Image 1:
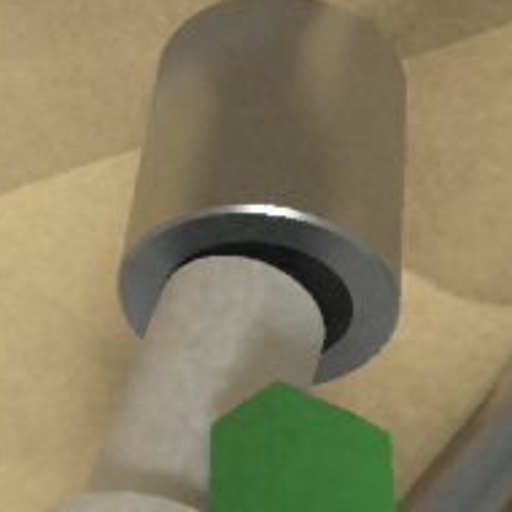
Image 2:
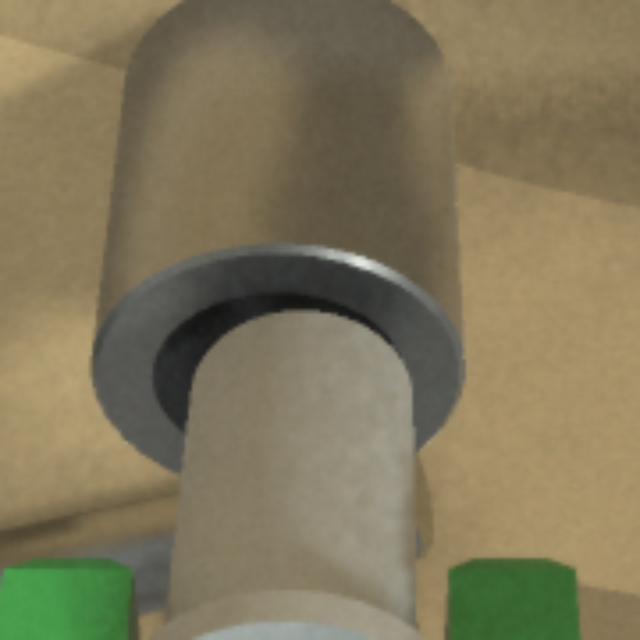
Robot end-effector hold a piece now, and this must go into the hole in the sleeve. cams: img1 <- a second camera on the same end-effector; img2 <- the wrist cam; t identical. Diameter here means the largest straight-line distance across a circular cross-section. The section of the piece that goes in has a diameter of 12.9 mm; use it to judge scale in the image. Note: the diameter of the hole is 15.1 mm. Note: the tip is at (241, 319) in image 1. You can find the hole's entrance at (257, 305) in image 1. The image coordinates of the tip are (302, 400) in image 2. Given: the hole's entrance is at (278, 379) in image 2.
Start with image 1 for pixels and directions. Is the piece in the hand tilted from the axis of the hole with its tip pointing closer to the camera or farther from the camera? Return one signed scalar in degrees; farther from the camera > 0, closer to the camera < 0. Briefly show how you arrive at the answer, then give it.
If it were straight, the piece would be seen about 52° from end-on
It's seen about 47° from end-on
Its rear end leans 52 - 47 = 5° closer to the camera, so its tip points farther from the camera
Final answer: 5
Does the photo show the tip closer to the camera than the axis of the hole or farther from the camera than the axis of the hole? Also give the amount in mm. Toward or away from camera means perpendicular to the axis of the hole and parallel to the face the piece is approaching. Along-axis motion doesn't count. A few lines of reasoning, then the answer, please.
Image 1: tip at (241, 319), hole at (257, 305)
Image 2: tip at (302, 400), hole at (278, 379)
Let g be the gap along the axis, d the offset away from image 1's camera, and s the offset to the right in image 1
s ≈ -1.1 mm
In image 1 it looks 1.2 mm out along the axis: 0.78 g + 0.62 d = 1.2
In image 2 it looks 1.4 mm across the axis (right is positive): -0.79 d + 0.61 s = 1.4
Solving: g = 3.6 mm, d = -2.6 mm
Final answer: 2.6 mm closer
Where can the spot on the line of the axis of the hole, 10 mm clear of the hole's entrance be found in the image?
(245, 413)
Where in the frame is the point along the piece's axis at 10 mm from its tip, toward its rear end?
(208, 420)
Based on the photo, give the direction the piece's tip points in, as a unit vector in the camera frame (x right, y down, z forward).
[0.20, -0.50, 0.84]
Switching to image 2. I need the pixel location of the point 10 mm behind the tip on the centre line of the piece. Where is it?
(296, 522)
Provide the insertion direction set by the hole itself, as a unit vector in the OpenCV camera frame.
[-0.03, -0.58, 0.81]
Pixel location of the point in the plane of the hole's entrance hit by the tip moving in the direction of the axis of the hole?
(303, 352)
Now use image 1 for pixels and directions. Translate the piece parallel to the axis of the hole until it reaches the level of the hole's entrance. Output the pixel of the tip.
(246, 282)
